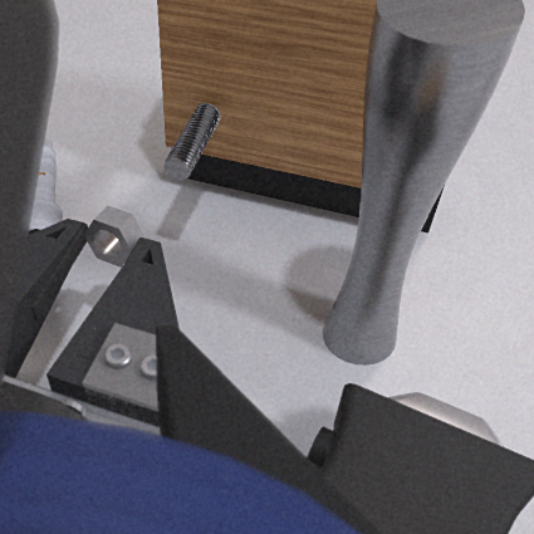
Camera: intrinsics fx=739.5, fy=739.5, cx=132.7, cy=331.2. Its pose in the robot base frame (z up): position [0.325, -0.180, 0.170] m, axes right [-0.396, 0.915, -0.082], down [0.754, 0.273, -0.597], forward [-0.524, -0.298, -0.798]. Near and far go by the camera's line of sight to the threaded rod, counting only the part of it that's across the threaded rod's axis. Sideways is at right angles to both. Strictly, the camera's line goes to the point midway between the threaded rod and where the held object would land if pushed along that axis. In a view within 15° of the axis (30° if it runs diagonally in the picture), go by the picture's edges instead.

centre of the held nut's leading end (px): (121, 228)
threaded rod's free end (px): (176, 169)
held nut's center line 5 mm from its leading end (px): (111, 239)
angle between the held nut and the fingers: 10 deg
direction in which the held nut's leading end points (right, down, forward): [0.51, -0.64, 0.58]
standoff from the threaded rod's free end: 25.2 mm
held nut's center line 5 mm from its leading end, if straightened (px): (113, 242)
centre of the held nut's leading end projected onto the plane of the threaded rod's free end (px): (158, 166)

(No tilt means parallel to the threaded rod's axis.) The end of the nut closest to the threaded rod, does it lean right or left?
It leans right.

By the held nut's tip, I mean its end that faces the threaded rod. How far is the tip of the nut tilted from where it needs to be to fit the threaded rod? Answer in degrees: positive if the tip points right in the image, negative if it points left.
+9°

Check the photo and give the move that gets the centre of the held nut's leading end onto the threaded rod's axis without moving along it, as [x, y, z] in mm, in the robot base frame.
[0.0, 5.3, 0.3]

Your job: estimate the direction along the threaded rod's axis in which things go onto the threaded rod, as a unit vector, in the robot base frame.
[-1.00, 0.00, 0.00]

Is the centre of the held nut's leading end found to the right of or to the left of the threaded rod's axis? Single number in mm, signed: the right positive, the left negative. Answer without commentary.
-4.7

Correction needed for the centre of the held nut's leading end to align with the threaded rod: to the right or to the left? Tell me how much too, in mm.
right, 4.7 mm

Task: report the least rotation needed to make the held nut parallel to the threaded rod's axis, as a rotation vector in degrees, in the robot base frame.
[0, 7, 7]

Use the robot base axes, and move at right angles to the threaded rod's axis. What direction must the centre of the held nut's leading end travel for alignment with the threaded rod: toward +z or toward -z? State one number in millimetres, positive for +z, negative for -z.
0.3

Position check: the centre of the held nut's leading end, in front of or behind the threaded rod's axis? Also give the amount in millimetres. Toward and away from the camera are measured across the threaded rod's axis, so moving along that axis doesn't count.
behind, 2.5 mm

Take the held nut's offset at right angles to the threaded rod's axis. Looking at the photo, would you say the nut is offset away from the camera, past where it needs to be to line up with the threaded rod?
Yes
